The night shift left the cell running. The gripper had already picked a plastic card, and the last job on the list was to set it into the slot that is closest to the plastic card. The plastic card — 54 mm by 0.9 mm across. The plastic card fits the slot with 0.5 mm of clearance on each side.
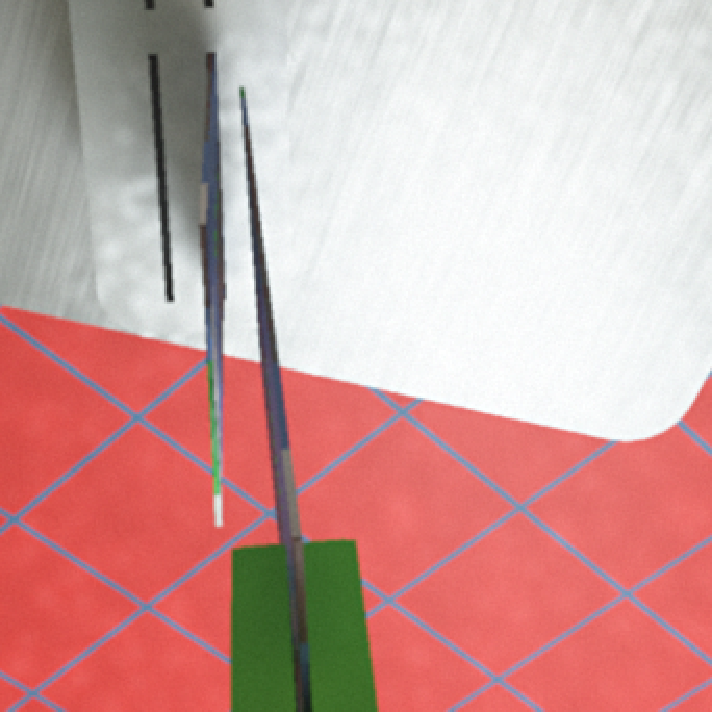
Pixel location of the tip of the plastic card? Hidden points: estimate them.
[251, 219]
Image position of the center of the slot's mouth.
[162, 184]
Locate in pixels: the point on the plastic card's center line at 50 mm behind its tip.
[276, 442]
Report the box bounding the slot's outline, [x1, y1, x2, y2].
[148, 56, 174, 300]
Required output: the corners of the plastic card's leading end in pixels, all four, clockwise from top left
[239, 93], [244, 92], [262, 332], [257, 333]
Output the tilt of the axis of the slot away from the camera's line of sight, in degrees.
33°
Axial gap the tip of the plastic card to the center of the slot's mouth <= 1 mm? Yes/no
No
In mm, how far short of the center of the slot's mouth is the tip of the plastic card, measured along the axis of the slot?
11.6 mm
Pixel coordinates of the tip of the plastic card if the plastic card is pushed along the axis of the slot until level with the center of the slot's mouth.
[250, 183]
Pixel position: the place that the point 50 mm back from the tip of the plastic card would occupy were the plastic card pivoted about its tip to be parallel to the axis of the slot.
[257, 443]
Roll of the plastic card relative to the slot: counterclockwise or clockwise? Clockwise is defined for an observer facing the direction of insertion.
Counterclockwise
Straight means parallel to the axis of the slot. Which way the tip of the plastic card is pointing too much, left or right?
It points too much to the left.
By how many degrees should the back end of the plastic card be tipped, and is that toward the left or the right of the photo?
3°, toward the left.
